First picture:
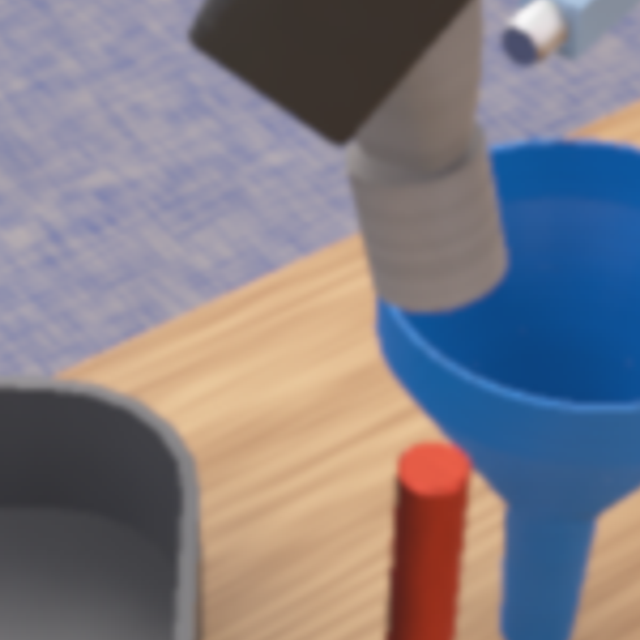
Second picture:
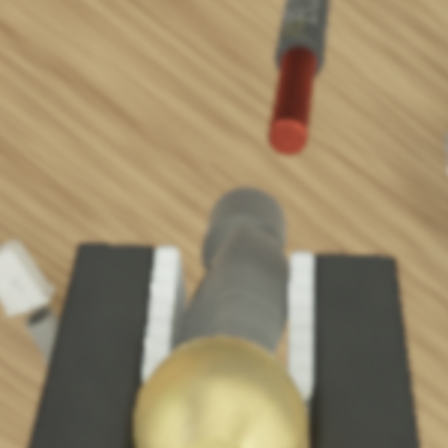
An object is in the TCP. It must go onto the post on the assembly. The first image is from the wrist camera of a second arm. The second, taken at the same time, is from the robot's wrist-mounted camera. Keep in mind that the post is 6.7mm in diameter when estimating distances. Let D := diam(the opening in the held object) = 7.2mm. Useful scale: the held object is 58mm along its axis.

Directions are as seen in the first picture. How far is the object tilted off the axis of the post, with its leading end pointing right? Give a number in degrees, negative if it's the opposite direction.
+13
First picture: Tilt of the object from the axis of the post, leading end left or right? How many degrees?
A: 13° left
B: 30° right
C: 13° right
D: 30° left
C
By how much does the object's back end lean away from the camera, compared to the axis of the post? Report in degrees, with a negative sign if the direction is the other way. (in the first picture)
+6
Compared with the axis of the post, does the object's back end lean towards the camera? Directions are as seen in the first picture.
no
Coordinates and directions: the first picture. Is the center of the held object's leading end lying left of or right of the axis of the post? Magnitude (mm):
left, 1 mm
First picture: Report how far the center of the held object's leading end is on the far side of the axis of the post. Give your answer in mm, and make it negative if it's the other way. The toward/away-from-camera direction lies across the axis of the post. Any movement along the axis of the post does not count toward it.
-4
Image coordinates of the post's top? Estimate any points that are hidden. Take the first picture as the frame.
(434,463)
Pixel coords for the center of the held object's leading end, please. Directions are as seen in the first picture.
(439,273)
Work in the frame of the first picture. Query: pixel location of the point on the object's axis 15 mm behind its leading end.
(406,108)
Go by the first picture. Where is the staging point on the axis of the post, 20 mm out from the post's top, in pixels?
(449,287)
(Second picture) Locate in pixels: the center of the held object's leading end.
(247,223)
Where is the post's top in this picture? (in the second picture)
(287,139)
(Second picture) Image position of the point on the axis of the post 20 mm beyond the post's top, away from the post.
(276,209)
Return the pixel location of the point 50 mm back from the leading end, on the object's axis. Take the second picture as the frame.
(220,423)
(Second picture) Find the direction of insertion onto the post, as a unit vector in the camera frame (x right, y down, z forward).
[0.14, -0.42, 0.89]
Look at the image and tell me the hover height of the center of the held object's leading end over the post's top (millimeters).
24 mm
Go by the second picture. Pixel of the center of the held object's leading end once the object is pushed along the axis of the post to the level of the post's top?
(264,136)
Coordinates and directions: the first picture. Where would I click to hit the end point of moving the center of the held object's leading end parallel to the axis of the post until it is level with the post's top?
(422,492)
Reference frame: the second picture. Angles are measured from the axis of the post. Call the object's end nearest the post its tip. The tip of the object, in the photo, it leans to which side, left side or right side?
left
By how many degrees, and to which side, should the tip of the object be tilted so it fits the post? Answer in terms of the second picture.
2° to the right
